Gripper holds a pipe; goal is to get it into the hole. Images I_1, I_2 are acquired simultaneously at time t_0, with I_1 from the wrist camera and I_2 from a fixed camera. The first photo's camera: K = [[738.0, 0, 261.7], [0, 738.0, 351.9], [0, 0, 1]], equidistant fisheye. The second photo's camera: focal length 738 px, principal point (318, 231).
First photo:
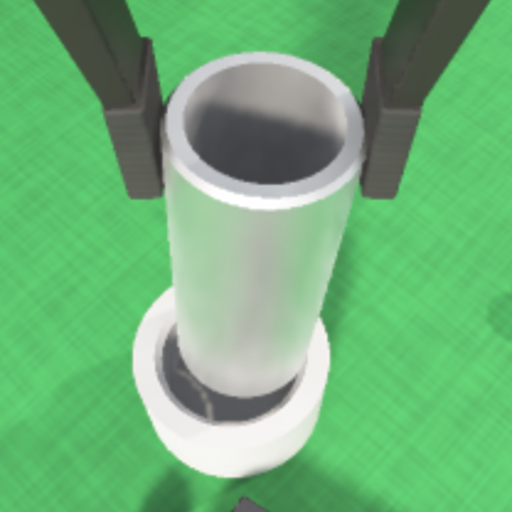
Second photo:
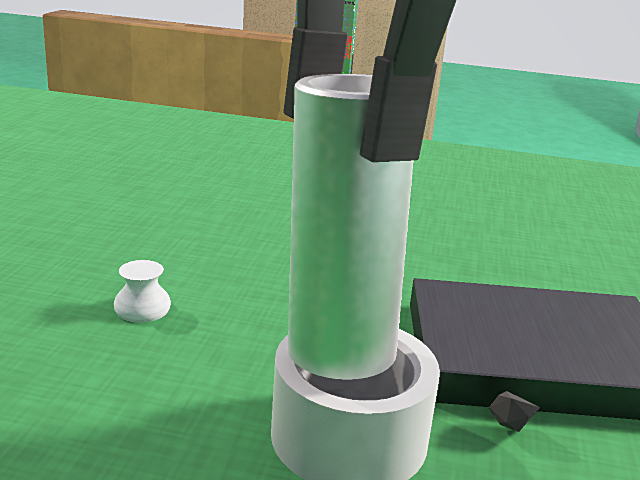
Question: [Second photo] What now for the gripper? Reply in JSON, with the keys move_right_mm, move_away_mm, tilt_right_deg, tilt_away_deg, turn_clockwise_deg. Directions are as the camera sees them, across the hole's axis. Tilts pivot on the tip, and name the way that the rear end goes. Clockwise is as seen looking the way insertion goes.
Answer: {"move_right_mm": 5.7, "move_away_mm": -0.6, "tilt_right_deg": 2, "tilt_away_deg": -3, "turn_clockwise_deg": 0}
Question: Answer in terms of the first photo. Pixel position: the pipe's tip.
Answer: (244, 335)
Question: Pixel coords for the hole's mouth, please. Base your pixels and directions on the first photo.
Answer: (230, 353)
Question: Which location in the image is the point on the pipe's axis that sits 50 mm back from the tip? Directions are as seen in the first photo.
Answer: (253, 243)
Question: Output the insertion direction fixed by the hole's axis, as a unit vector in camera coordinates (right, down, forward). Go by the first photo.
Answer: [0.00, 0.40, 0.92]
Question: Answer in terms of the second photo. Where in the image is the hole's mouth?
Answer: (357, 361)
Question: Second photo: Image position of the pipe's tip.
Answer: (342, 349)
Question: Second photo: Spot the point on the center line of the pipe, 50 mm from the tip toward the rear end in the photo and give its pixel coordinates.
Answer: (349, 215)
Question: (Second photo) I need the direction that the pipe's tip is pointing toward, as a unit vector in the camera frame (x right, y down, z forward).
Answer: [-0.04, 0.93, 0.36]
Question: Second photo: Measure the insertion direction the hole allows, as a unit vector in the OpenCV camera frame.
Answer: [-0.07, 0.91, 0.41]
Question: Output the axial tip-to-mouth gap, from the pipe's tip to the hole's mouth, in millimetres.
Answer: 3.5 mm
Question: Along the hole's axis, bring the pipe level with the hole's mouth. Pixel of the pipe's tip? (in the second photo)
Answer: (341, 358)
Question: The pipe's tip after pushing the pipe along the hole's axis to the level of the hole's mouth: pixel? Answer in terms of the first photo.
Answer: (244, 340)
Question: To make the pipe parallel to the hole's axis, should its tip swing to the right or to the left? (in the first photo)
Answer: Right
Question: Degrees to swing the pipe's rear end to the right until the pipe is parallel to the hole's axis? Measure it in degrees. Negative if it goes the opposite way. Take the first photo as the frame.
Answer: -3.6
